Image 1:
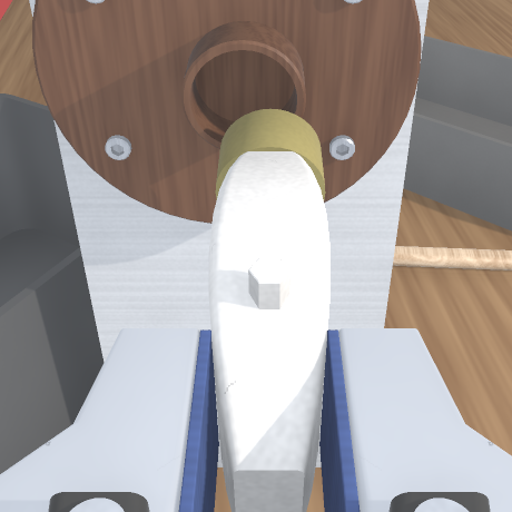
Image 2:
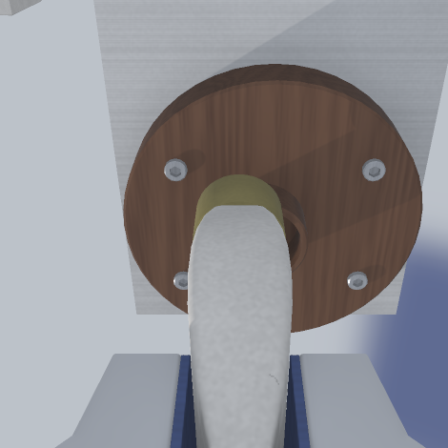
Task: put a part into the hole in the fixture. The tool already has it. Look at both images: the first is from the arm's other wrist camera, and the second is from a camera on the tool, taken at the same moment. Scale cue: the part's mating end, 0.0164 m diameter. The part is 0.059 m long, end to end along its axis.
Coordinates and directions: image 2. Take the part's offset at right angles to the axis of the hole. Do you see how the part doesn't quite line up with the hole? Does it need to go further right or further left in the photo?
It needs to go further right.
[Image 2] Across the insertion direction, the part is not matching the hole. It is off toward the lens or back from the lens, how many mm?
Toward the lens, 8.8 mm.
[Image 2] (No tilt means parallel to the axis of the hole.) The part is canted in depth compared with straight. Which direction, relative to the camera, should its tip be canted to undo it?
Toward the camera
